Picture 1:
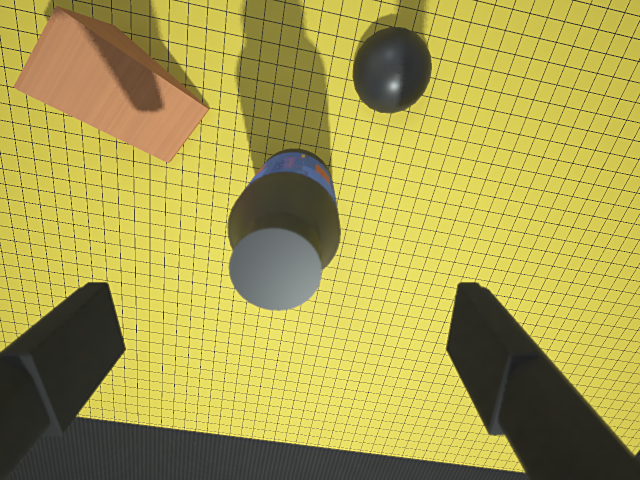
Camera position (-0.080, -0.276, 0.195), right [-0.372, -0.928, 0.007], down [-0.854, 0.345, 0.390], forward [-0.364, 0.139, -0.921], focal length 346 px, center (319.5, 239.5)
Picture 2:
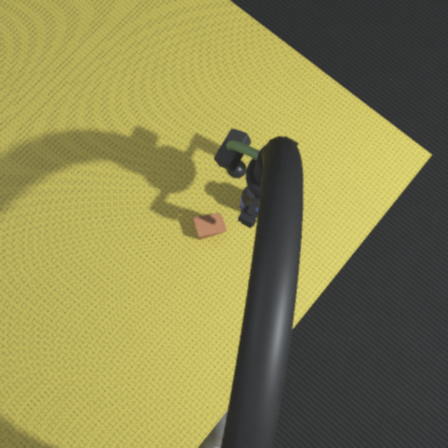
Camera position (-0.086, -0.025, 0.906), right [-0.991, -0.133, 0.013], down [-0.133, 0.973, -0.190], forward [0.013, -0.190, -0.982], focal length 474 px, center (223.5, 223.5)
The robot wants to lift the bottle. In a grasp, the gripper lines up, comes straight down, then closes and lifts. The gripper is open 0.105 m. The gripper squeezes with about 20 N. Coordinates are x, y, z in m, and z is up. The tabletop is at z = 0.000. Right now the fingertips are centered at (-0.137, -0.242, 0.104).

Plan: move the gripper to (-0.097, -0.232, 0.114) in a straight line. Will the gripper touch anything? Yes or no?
No
